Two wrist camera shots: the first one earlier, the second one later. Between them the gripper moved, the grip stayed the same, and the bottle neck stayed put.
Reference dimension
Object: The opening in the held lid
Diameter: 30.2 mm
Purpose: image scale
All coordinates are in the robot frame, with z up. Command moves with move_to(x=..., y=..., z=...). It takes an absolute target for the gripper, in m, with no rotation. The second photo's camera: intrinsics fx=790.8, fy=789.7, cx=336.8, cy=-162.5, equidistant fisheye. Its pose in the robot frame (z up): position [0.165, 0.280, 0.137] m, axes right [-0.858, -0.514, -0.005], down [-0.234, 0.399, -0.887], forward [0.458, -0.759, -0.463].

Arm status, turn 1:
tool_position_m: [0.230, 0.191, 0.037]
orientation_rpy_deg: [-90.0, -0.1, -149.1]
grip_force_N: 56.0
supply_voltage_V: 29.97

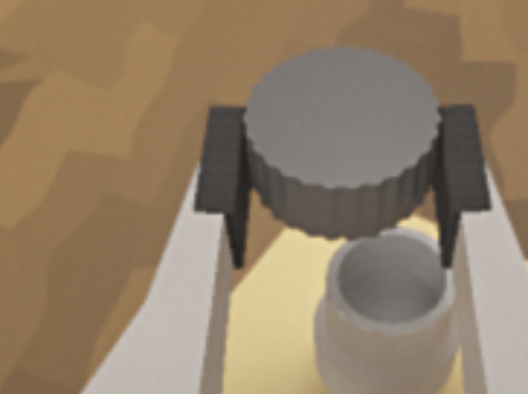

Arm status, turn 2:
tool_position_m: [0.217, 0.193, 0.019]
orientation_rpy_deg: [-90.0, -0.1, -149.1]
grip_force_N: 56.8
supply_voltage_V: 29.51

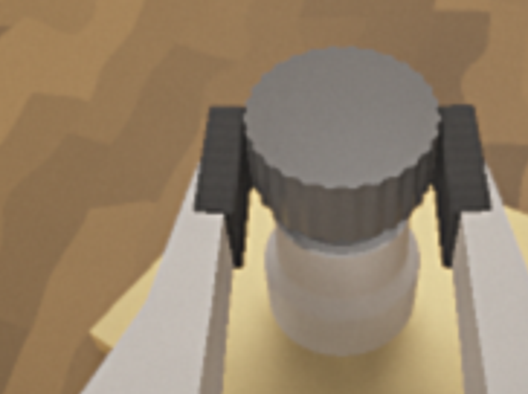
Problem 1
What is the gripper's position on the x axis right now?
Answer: 0.217
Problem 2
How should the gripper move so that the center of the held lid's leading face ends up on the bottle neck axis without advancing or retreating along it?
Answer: move_to(x=0.217, y=0.194, z=0.019)
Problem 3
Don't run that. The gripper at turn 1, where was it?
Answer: [0.230, 0.191, 0.037]
